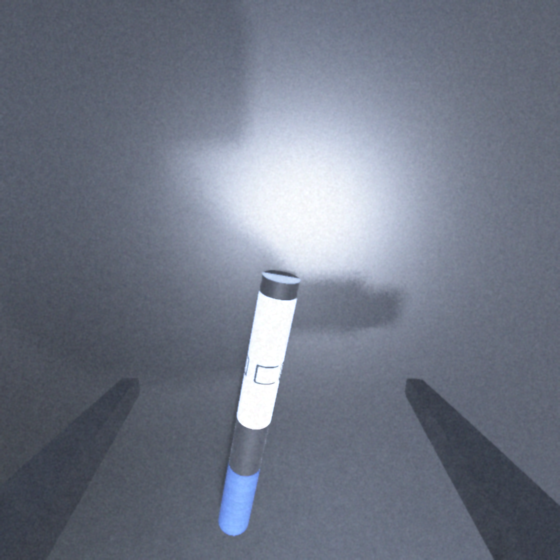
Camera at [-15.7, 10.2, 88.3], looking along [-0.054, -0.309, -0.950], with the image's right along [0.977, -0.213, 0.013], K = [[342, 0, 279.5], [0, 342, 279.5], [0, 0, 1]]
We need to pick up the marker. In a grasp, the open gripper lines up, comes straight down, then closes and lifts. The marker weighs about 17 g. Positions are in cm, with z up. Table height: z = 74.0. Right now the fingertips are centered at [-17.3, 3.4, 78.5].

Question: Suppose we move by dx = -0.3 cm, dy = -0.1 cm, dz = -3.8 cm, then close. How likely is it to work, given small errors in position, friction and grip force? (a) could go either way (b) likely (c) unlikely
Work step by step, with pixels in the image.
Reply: Open fingertips: [165, 336] and [367, 337]
Their height above the table: 0.7 cm
Way in: clear.
The fingers overlap it by 0.9 cm from their tips.
Width at the pads: 1.6 cm
Once gripped, the pads press on it about 10° from head-on.
Weight: about 17 g
Center of mass: [254, 414], 4.2 cm horizontally from the middle of where it's gripped
The pads can hold that.
Answer: b
